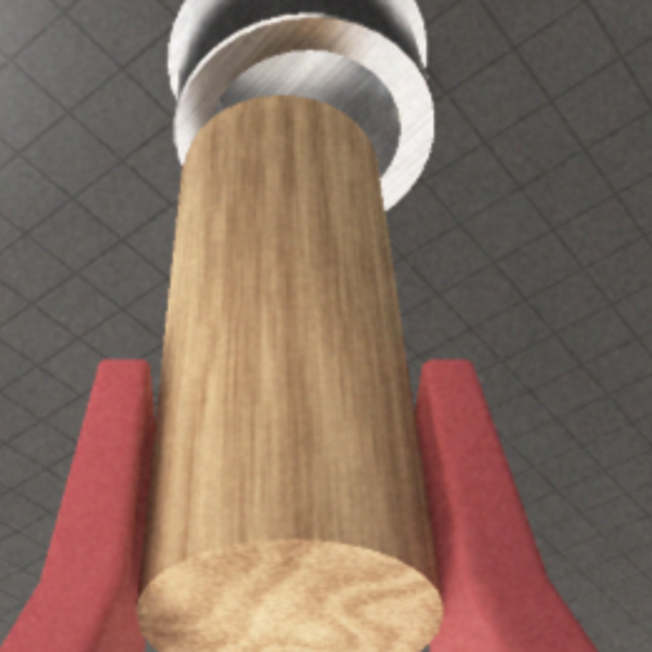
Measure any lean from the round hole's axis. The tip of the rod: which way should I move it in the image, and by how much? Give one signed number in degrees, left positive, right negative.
2°

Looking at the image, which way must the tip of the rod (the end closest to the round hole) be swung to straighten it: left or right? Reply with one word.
left

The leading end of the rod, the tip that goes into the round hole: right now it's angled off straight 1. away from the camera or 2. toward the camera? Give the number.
2

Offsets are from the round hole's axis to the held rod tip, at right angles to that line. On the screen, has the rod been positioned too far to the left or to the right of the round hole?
It has been positioned too far to the left.
